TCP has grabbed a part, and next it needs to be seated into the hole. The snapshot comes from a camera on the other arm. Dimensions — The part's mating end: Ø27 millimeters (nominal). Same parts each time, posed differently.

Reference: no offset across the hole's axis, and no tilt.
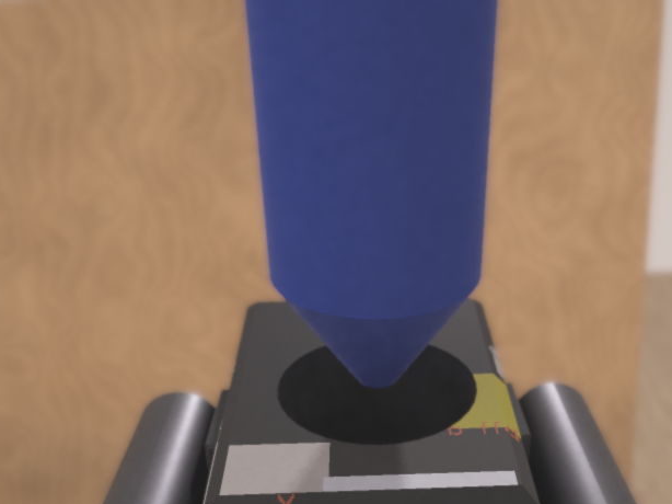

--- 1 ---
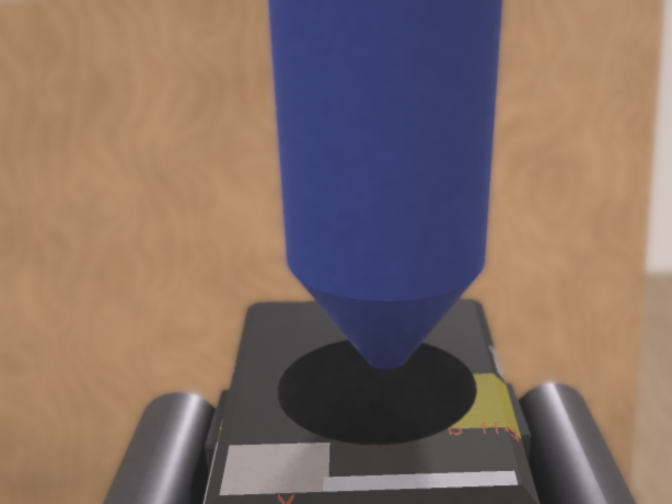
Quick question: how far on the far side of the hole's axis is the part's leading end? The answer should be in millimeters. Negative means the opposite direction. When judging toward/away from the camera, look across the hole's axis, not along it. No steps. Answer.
6.9
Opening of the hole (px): [377, 385]
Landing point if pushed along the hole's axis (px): [386, 360]
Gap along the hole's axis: 0.2 mm

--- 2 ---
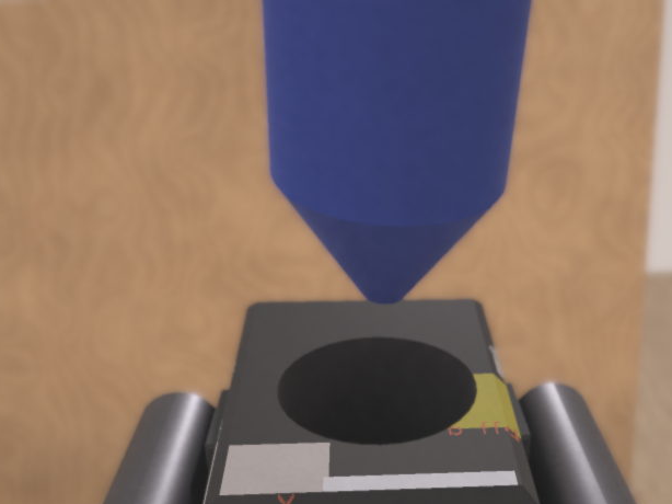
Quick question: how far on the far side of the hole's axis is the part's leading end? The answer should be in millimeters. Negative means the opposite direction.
-3.1
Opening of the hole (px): [377, 385]
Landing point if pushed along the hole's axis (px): [384, 397]
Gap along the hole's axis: 16.0 mm

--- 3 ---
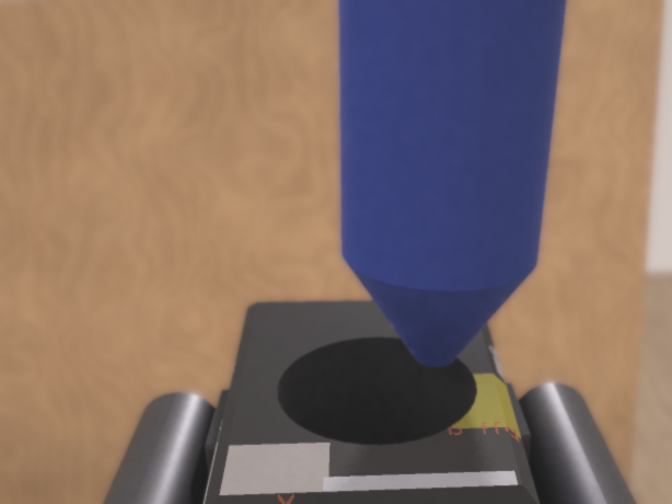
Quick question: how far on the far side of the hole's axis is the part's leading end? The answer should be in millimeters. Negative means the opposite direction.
7.1
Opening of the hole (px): [377, 385]
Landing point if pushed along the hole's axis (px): [434, 360]
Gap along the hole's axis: 0.3 mm

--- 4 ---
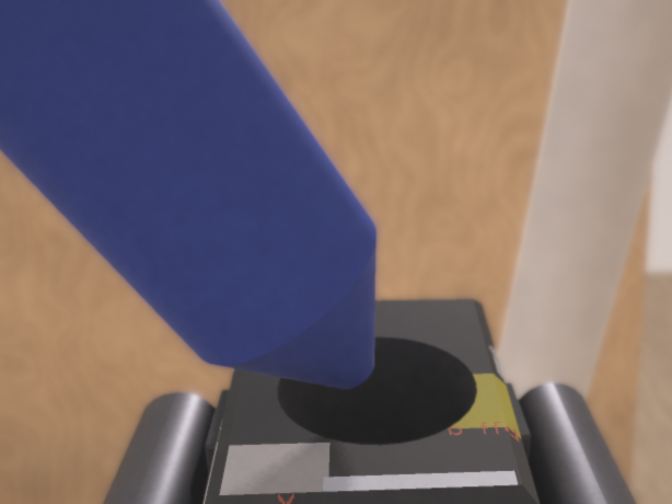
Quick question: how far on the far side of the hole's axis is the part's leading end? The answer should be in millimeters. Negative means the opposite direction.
-2.9
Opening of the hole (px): [377, 385]
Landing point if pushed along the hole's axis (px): [357, 397]
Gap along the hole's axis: 3.9 mm

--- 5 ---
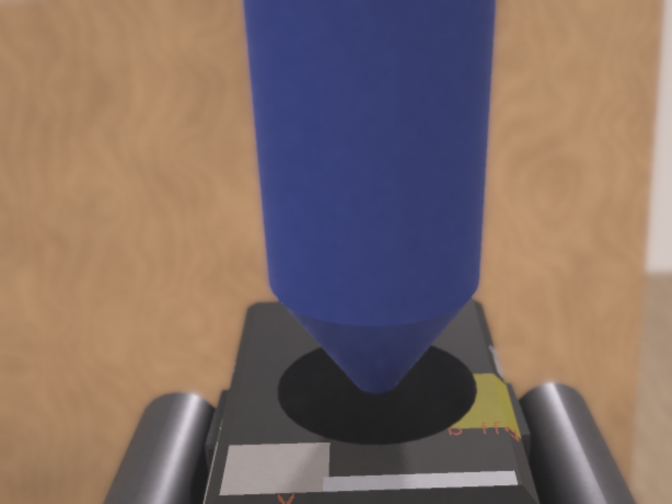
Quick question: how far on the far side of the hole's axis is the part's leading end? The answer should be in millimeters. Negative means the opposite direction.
-0.1
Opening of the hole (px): [377, 385]
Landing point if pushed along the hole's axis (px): [376, 386]
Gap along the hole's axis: 0.6 mm

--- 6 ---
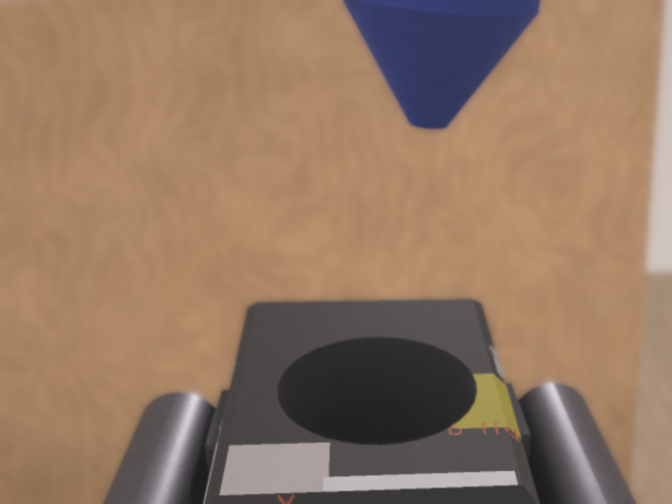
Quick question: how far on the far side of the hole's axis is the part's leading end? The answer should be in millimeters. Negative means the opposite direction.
22.8
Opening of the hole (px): [377, 385]
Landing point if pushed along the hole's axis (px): [424, 310]
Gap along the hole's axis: 29.7 mm

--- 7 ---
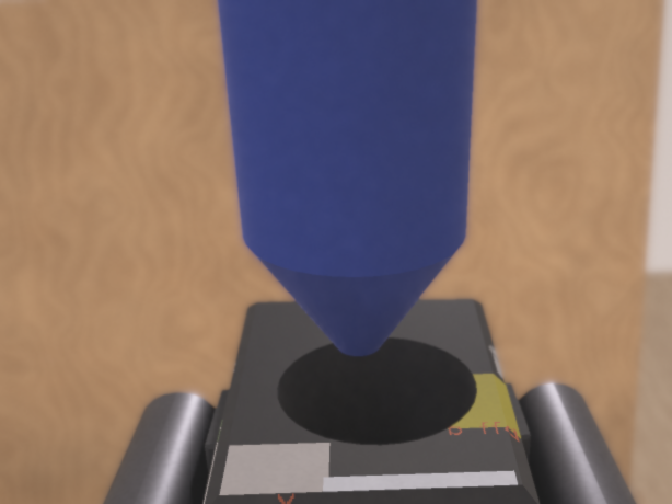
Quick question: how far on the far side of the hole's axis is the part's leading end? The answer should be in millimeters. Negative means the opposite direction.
-2.4
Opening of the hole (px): [377, 385]
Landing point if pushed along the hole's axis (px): [360, 395]
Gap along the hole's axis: 7.9 mm
